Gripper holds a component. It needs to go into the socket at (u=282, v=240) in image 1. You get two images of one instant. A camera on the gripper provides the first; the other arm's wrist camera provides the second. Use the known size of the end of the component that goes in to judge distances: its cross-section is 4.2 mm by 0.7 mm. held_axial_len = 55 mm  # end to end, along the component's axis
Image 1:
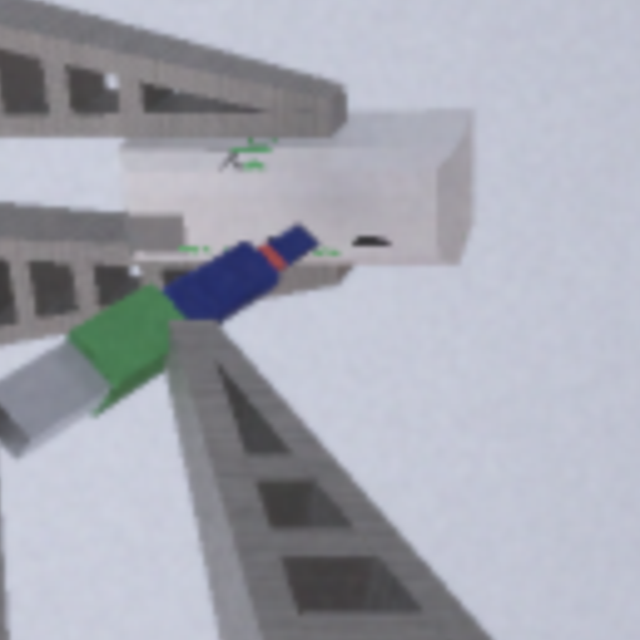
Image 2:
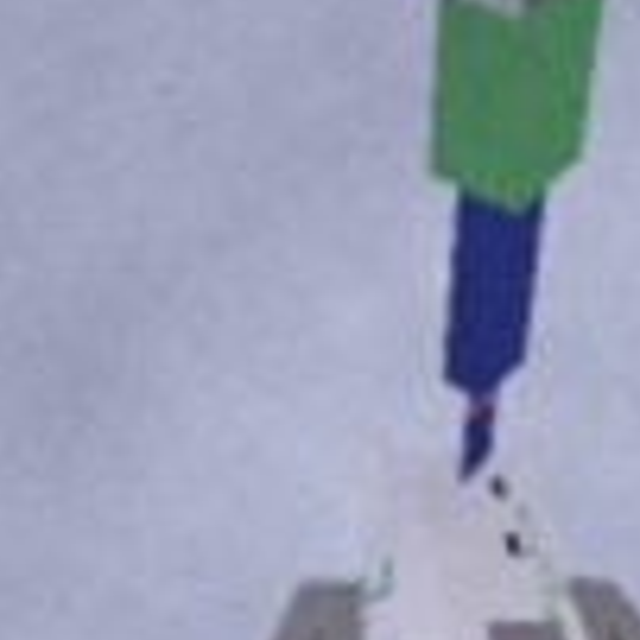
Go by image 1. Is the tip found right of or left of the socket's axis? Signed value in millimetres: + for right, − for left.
2.5
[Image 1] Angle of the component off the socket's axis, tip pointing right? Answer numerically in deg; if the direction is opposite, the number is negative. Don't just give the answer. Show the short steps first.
Tip at (309, 233)
50 mm back along its center line: (36, 403)
If it were straight, that would be at (192, 436)
The difference has a component of 154.9 px left
At about 9.9 px/mm, that's 154.9 / 9.9 = 15.6 mm
Its rear end leans asin(15.6 / 50) = 18° that way, so its tip points right
Final answer: 18
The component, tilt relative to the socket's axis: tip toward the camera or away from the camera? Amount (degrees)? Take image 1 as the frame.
toward, 11°
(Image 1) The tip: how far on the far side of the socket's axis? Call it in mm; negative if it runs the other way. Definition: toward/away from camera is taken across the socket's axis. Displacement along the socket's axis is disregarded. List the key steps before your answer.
Image 1: tip at (309, 233), socket at (282, 240)
Image 2: tip at (473, 471), socket at (512, 544)
Let g be the gap along the axis, d the offset away from image 1's camera, and s the offset to the right in image 1
s ≈ 2.5 mm
In image 1 it looks -2.3 mm out along the axis: 0.46 g + 0.89 d - 0.01 s = -2.3
In image 2 it looks 5.8 mm out along the axis: 0.9 g - 0.17 d + 0.4 s = 5.8
Solving: g = 4.4 mm, d = -4.8 mm
Final answer: -4.8
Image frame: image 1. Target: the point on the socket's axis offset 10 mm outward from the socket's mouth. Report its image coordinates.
(263, 272)
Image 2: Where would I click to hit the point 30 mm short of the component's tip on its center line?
(505, 156)
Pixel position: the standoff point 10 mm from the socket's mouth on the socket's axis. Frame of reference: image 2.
(520, 428)
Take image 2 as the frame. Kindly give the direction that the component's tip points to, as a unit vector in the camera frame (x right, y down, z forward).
[0.04, 0.64, 0.77]
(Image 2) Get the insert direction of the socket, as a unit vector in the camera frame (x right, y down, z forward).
[0.02, 0.87, 0.49]
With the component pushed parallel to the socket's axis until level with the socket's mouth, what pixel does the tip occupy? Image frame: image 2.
(471, 520)
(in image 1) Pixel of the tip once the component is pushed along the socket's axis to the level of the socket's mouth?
(316, 220)
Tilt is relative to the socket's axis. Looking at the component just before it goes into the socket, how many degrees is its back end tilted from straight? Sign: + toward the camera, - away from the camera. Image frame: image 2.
+21°
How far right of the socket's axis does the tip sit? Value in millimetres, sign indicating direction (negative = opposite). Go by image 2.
-3.5
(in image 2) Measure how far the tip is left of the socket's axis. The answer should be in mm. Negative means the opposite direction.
3.5
